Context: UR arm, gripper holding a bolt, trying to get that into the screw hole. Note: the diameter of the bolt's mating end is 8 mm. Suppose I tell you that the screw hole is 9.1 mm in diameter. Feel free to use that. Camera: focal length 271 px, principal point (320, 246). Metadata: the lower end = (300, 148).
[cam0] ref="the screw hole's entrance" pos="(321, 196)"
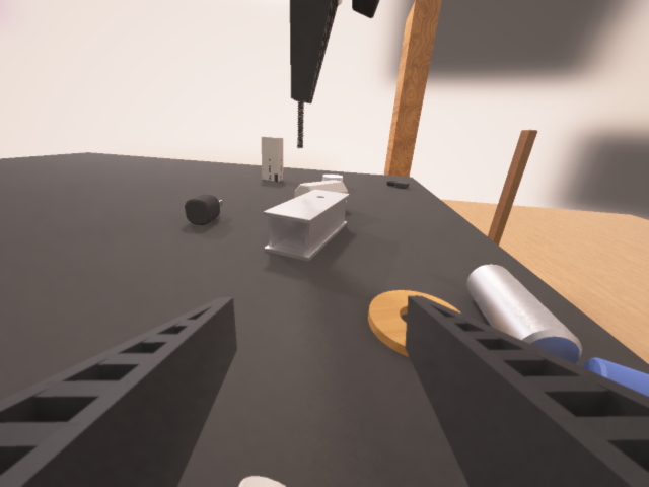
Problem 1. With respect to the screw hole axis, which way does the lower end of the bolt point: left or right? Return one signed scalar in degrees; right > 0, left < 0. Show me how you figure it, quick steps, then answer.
Lower end at (300, 148)
30 mm back along its center line: (300, 115)
If it were straight, that would be at (301, 115)
The difference has a component of 0.3 px left
At about 1.03 px/mm, that's 0.3 / 1.03 = 0.3 mm
Its back end leans asin(0.3 / 30) = 1° that way, so its lower end points right
Final answer: 1
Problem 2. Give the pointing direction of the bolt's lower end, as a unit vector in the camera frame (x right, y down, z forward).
[-0.05, 0.91, 0.41]
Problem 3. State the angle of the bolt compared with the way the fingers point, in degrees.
7 degrees
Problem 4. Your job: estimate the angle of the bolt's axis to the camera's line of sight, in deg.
86 degrees
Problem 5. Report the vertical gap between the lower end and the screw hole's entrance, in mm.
42.8 mm
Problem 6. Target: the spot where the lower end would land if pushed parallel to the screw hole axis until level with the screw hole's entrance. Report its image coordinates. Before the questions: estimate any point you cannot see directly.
(299, 190)
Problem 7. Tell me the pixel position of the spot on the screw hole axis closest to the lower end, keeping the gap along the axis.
(323, 151)
